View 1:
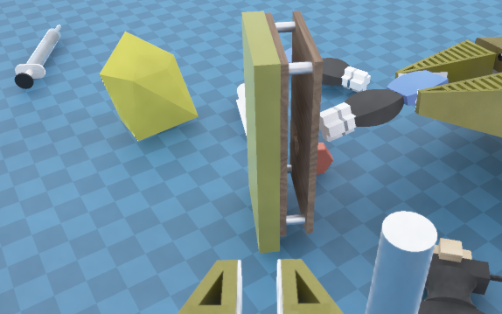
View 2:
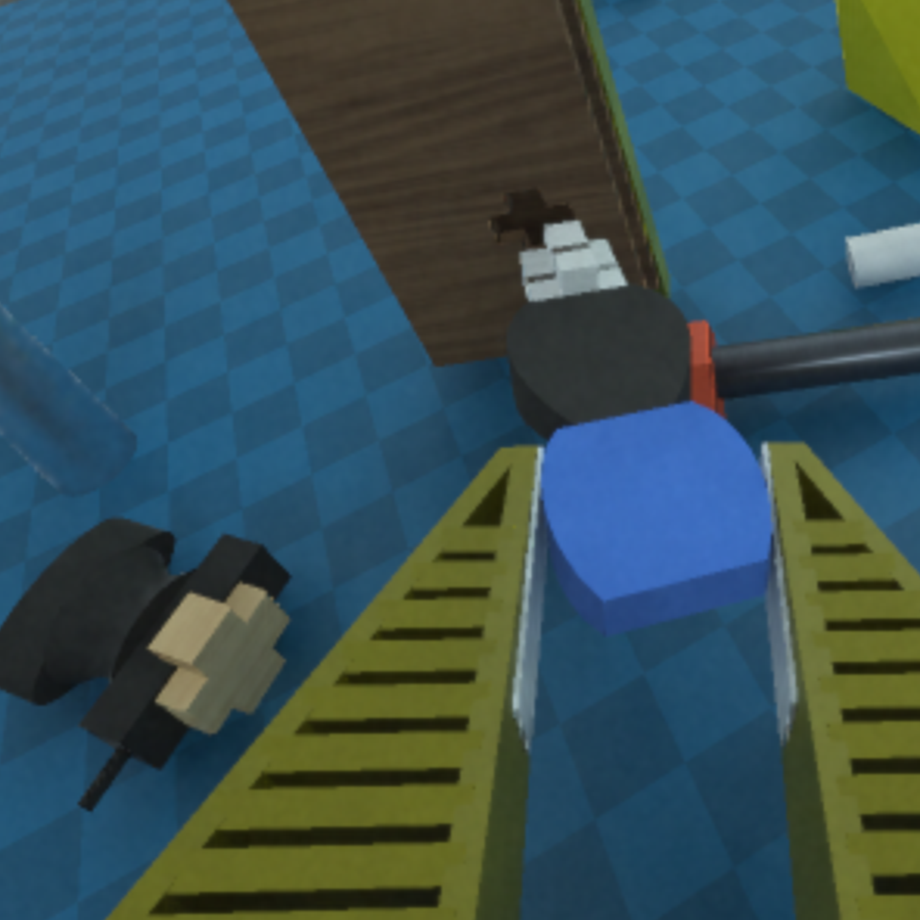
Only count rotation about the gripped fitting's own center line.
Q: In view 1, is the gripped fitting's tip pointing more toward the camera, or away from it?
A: toward
